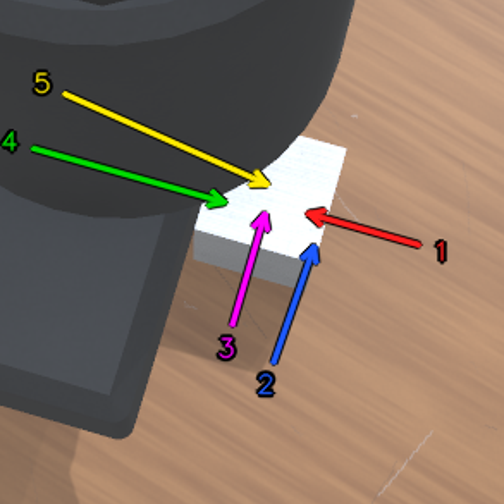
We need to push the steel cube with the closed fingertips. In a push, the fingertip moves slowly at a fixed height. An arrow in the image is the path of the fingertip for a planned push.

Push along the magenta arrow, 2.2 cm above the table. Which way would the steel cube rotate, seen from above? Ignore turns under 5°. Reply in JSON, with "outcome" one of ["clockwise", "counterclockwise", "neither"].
{"outcome": "neither"}
